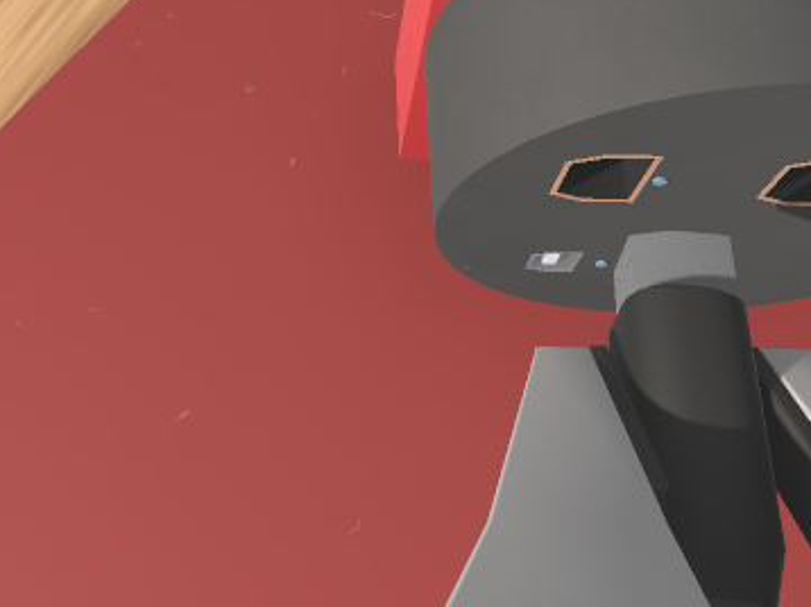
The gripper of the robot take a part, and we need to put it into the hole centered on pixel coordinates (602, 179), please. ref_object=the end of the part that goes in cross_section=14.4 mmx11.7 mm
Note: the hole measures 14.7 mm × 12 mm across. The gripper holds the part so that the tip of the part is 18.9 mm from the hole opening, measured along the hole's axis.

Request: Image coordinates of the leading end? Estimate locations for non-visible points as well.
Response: (666, 257)
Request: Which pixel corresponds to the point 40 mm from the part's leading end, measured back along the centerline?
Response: (705, 591)
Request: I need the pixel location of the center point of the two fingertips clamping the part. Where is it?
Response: (669, 379)
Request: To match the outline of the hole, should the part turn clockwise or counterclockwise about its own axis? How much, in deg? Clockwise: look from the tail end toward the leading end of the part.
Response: Clockwise, 3°
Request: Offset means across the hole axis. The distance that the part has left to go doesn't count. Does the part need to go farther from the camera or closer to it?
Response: Farther from the camera, by 15 mm.
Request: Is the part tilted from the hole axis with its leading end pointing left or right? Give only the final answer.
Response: Right
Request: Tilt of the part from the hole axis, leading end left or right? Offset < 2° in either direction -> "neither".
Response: Right
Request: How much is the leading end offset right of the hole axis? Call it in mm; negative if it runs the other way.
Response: 7
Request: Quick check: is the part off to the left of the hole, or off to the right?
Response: It's off to the right.
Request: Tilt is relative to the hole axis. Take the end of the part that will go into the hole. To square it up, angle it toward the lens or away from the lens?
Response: Toward the lens
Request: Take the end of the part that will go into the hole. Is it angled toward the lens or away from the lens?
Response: Away from the lens
